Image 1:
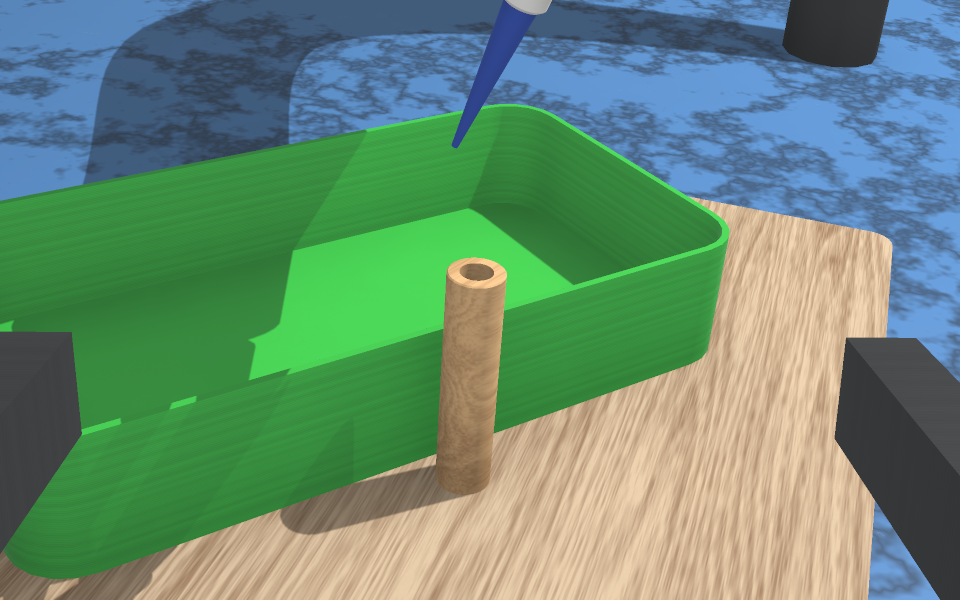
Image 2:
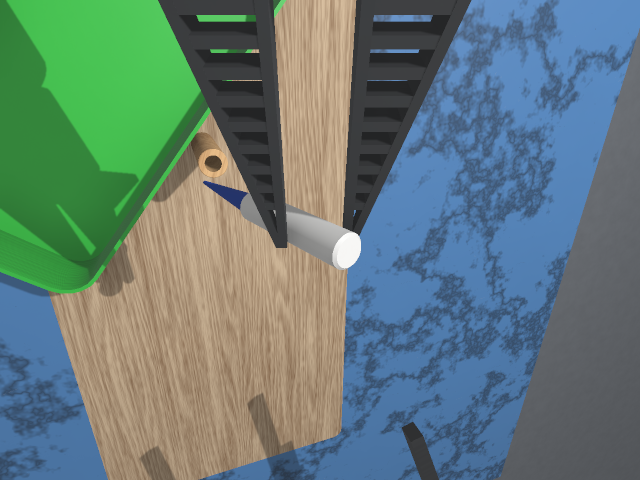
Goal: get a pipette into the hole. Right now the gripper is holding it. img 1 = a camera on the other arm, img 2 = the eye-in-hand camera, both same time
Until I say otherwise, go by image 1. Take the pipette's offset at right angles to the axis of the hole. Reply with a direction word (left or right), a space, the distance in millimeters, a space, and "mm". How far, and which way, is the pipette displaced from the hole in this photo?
left 8.0 mm
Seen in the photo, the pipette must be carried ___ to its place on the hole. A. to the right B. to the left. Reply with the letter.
A
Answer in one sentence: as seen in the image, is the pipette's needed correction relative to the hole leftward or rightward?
Its needed correction is rightward.
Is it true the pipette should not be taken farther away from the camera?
Yes
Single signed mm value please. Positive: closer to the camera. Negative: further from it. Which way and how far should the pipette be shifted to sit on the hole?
1.2
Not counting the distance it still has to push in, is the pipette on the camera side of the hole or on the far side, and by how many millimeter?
On the far side, 1.2 mm.
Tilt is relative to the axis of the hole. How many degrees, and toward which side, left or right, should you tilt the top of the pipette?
19 degrees, left
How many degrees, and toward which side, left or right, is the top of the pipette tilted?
19 degrees, right
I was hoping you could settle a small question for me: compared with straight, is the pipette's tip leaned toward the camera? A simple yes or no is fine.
No
